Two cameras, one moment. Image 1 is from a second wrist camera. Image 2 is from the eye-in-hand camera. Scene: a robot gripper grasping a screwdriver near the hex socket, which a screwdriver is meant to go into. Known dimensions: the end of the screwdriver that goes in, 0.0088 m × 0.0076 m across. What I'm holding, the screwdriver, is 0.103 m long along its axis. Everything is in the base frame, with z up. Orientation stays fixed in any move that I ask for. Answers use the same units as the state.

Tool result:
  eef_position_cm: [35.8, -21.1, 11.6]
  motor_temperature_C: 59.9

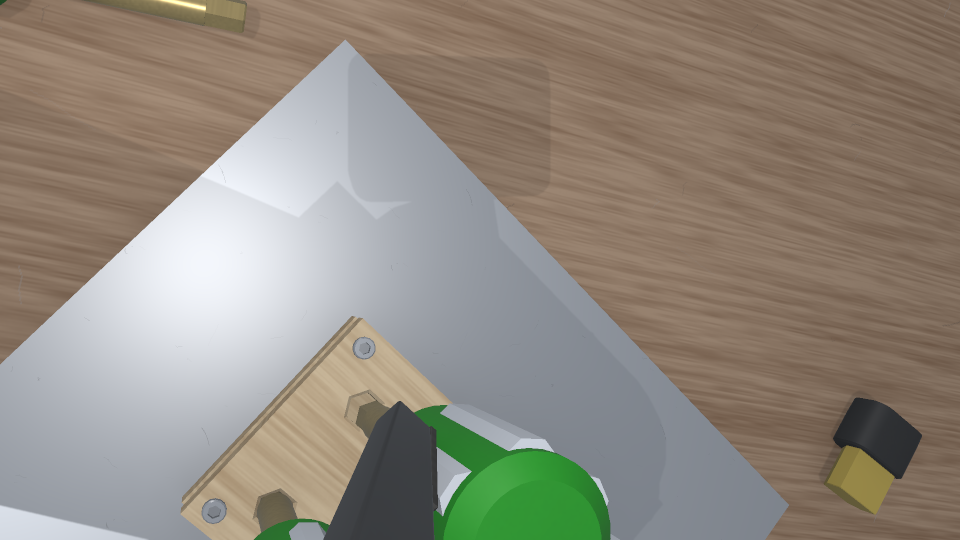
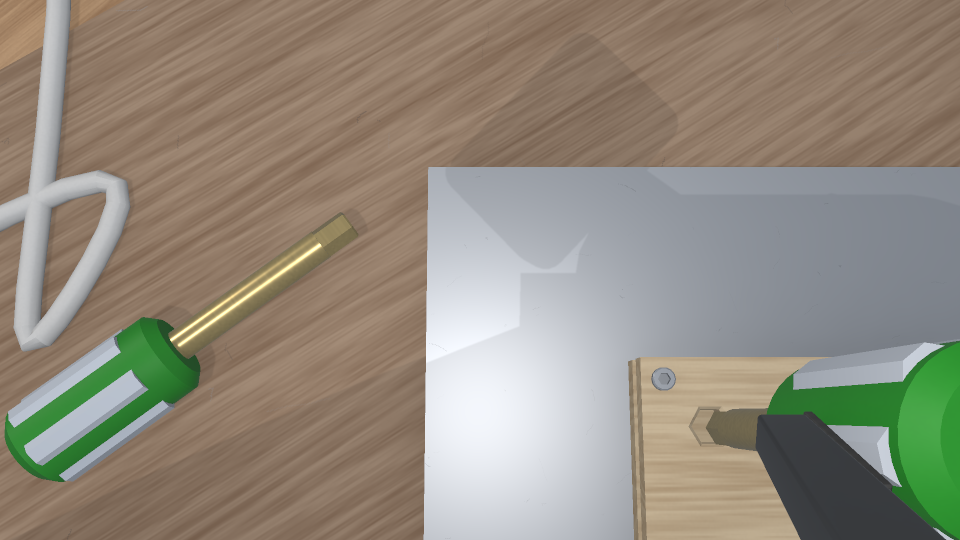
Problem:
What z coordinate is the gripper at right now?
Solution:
11.6

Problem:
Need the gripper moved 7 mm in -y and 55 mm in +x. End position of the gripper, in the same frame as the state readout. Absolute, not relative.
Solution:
[41.3, -21.8, 11.6]
